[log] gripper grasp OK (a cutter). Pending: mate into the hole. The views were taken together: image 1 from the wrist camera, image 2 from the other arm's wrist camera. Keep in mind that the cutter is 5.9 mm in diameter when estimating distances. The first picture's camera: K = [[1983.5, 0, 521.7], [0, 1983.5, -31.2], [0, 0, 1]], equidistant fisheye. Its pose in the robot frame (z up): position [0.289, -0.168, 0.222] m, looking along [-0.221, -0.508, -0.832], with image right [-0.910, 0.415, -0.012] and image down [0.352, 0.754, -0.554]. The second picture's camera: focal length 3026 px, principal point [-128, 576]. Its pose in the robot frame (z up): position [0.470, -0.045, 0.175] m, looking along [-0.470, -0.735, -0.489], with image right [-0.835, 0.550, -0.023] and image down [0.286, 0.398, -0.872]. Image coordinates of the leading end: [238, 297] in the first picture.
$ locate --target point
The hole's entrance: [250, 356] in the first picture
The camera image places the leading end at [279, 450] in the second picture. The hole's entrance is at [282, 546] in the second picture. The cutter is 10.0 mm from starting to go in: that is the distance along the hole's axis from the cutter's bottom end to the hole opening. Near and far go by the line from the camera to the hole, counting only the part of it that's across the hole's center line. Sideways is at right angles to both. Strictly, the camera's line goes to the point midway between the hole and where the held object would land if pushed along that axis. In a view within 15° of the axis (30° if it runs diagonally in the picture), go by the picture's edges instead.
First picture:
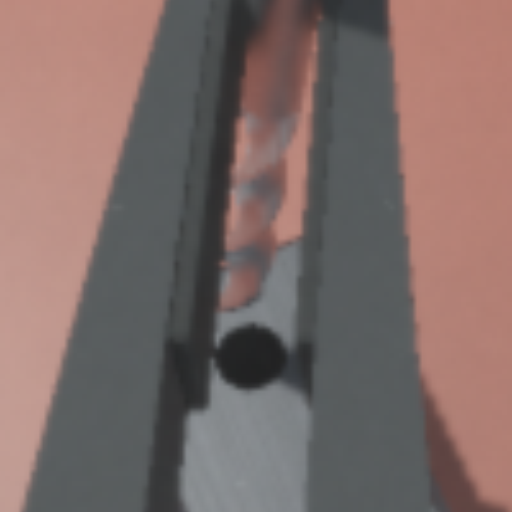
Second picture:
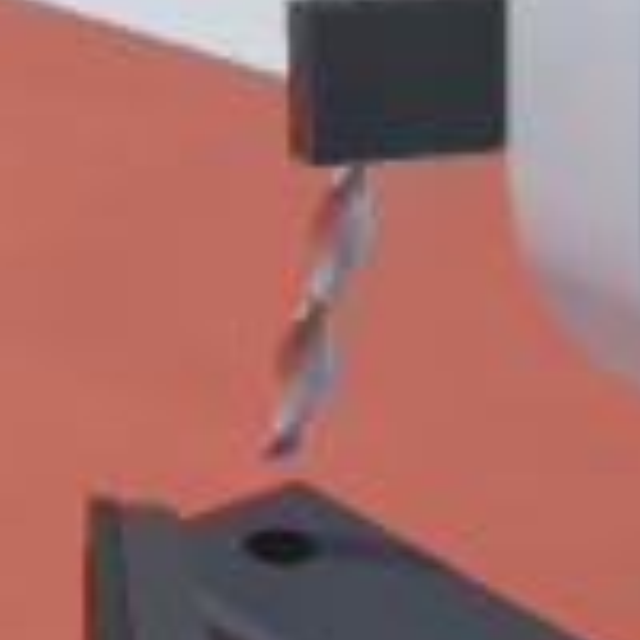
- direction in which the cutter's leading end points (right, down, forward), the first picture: [-0.18, 0.54, 0.82]
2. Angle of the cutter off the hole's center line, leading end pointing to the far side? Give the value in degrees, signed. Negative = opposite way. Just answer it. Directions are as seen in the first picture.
+5
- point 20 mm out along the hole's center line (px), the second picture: [291, 374]
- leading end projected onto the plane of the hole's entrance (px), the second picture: [275, 535]
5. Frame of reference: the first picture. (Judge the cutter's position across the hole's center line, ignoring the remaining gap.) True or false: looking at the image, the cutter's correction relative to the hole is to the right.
False
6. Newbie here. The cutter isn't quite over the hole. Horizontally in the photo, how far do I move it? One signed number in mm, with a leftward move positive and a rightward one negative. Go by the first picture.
+0.9 mm
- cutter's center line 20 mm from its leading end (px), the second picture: [325, 274]
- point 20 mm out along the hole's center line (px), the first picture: [224, 280]
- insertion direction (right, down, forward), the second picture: [0.02, 0.87, 0.49]
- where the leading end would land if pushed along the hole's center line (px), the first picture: [251, 335]
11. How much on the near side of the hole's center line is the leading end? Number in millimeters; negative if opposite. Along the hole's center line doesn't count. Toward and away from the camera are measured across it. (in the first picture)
-2.4
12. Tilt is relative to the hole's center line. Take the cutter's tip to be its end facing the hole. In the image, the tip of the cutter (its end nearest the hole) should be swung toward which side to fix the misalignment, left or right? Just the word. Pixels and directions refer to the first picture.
right
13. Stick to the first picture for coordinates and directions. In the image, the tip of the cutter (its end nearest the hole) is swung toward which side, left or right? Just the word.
left
